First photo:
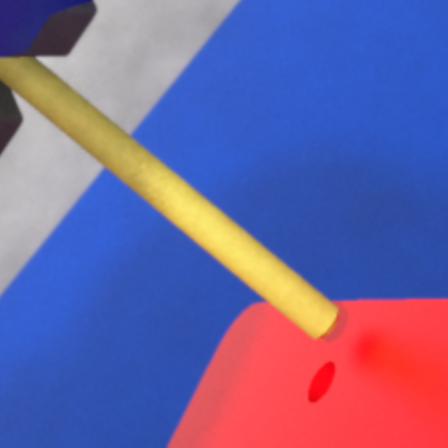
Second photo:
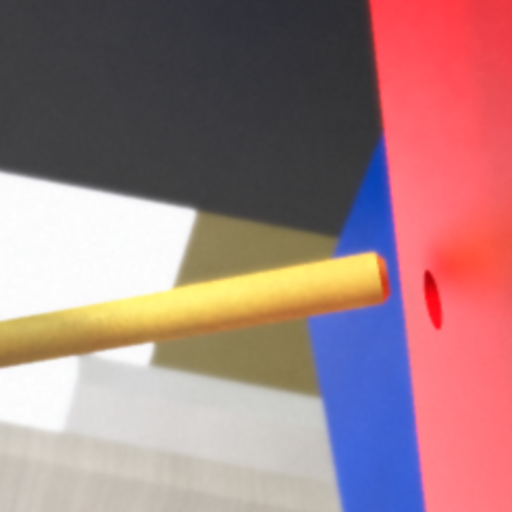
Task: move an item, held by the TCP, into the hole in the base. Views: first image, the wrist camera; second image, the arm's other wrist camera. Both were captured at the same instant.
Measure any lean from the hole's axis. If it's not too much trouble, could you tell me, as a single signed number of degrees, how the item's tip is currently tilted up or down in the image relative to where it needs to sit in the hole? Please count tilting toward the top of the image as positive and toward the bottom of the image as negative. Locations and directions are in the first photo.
-7°

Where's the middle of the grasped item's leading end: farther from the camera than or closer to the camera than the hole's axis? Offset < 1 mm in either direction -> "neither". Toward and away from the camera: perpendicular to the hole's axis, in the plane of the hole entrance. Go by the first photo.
neither

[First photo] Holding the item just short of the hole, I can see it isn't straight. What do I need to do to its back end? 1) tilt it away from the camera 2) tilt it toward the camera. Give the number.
2

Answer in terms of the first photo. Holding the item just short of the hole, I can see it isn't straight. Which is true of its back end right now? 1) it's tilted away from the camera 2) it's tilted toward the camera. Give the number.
1
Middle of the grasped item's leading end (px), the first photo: (329, 326)
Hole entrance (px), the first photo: (321, 382)
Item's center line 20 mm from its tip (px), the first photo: (180, 203)
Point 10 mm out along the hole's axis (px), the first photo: (241, 330)
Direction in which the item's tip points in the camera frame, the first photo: [0.77, 0.64, -0.02]
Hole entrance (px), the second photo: (432, 299)
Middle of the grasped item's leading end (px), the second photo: (386, 276)
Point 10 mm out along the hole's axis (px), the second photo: (298, 323)
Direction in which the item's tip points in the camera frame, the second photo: [0.95, -0.17, -0.26]
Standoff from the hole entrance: 2.0 mm
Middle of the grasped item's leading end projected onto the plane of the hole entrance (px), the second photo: (412, 271)
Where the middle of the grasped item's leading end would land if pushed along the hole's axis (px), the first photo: (345, 336)
